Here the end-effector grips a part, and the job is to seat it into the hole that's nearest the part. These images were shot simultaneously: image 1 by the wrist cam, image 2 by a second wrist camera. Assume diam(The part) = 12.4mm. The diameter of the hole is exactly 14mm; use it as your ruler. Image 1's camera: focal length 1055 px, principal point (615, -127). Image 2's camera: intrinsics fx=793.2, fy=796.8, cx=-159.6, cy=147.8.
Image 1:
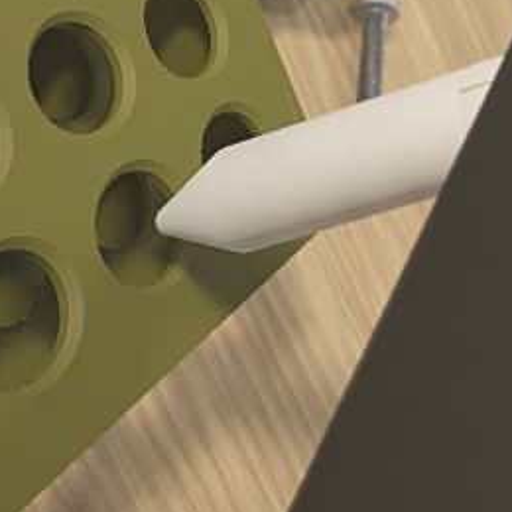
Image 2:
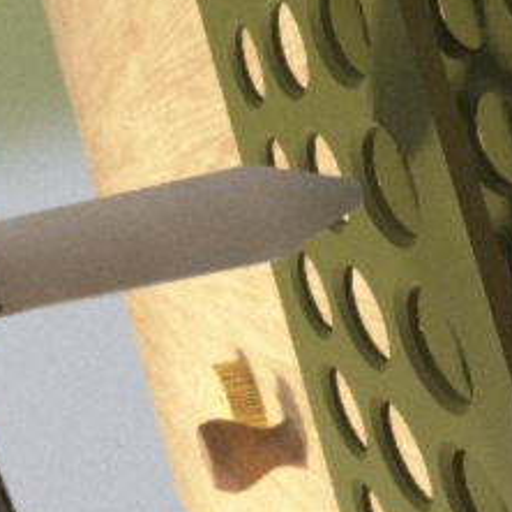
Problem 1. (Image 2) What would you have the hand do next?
It's lined up and straight, so push it straight in.
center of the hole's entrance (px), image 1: (148, 225)
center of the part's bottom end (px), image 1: (165, 221)
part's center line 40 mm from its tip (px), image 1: (449, 133)
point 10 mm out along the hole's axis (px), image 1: (213, 205)
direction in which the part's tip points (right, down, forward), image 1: [-0.90, 0.34, 0.27]
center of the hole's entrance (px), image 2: (382, 183)
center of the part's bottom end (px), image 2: (358, 191)
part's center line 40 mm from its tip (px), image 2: (32, 261)
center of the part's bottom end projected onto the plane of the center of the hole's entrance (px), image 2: (383, 185)
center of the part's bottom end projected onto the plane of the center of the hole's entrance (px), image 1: (147, 227)

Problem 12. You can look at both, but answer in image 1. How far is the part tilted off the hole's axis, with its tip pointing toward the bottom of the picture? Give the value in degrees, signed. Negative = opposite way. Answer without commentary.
0
